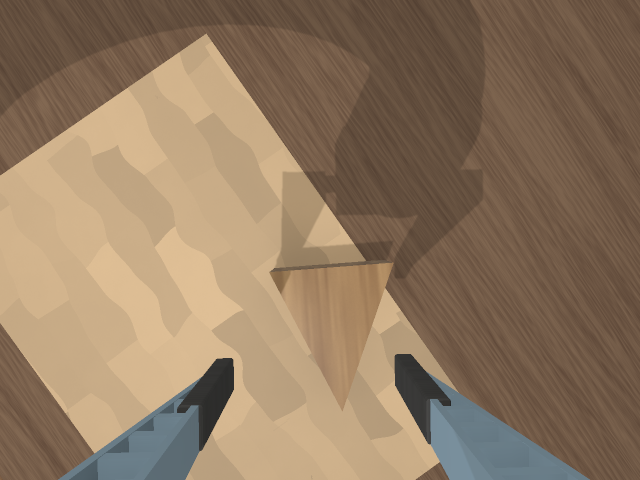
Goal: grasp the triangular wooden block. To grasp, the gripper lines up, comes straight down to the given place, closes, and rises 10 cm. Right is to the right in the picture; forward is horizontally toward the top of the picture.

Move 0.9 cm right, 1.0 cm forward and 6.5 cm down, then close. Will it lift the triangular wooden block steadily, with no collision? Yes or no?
Yes

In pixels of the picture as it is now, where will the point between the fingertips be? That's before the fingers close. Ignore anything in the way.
(328, 316)

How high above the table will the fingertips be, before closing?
2.0 cm

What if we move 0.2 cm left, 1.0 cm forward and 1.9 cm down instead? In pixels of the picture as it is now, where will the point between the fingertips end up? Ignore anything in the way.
(310, 336)

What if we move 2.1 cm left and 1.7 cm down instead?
(271, 359)
